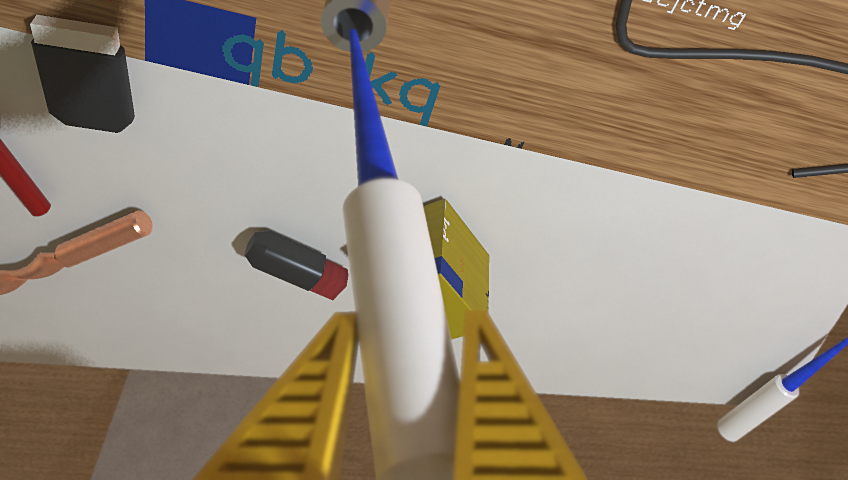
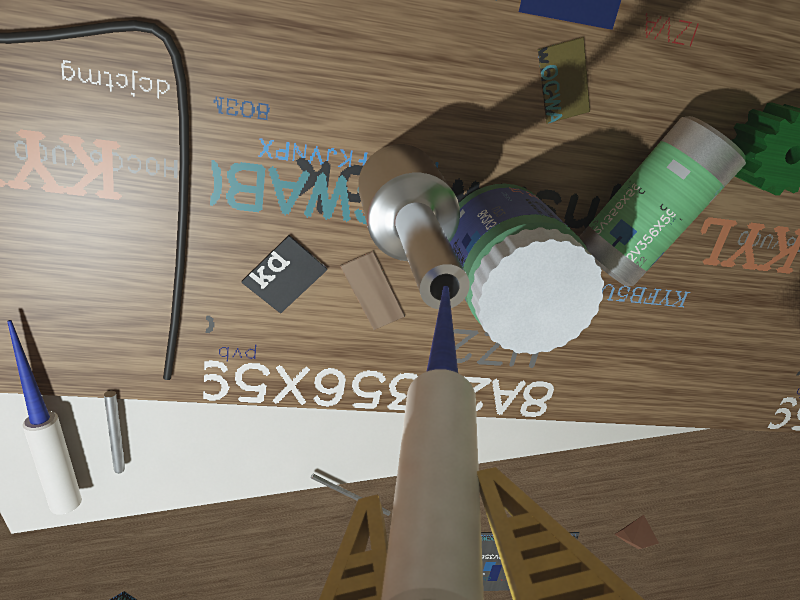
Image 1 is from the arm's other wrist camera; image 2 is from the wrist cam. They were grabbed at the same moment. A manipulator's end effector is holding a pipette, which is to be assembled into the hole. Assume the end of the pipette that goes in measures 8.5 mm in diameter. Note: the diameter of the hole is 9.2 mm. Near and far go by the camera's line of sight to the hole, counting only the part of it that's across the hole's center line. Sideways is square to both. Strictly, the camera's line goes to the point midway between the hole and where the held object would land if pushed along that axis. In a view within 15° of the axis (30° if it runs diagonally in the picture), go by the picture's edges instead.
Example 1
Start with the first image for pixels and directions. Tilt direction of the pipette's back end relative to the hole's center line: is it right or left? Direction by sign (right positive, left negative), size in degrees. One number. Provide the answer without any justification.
13
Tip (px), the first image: (352, 32)
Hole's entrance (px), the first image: (353, 25)
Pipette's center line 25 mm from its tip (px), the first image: (364, 102)
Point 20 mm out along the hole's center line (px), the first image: (342, 77)
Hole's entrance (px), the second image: (444, 287)
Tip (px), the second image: (445, 288)
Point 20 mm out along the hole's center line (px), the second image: (459, 320)
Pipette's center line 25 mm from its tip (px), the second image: (444, 329)
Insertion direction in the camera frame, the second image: [-0.14, -0.47, 0.87]
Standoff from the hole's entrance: 1.9 mm
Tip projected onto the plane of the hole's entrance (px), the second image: (444, 285)
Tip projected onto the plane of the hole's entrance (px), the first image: (353, 27)
